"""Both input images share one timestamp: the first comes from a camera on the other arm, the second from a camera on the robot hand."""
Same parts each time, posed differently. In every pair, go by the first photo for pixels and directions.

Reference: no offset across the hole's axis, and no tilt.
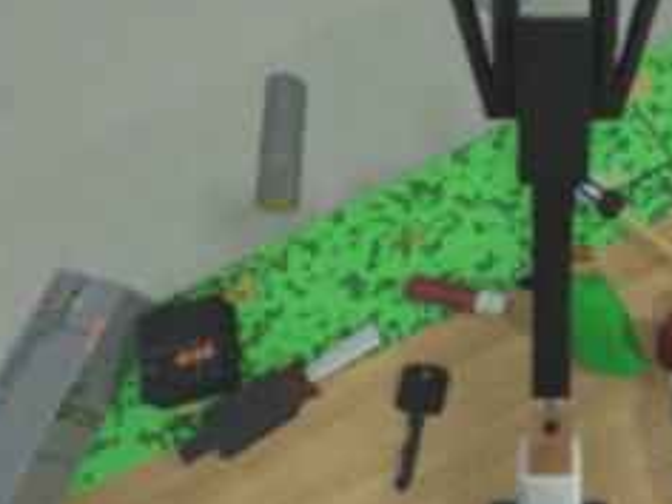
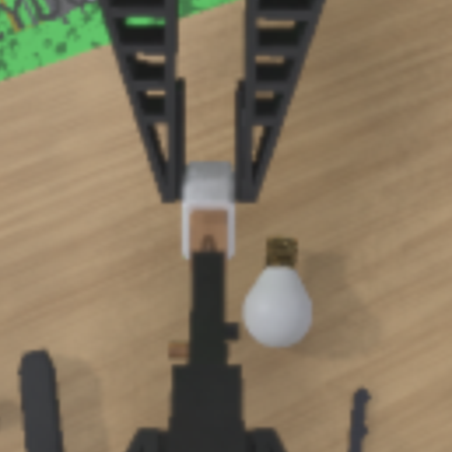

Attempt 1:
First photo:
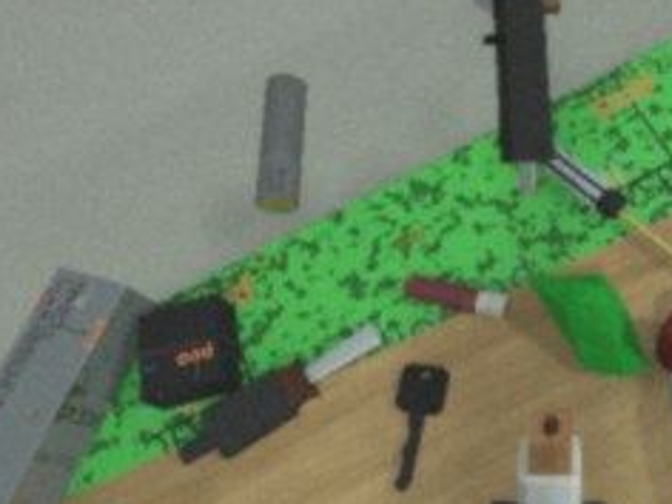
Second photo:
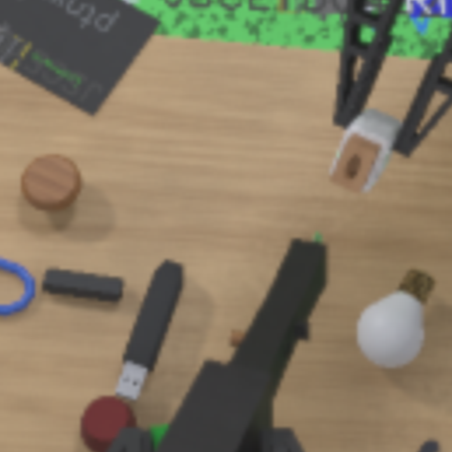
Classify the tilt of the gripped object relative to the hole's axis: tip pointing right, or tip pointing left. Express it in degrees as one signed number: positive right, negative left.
+4
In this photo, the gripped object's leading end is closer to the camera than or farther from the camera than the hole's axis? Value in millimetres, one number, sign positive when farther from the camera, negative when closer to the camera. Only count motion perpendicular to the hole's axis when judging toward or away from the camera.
+0.8
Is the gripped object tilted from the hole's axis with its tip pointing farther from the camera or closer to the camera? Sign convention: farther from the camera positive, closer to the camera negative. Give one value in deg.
-13
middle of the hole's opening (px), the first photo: (550, 425)
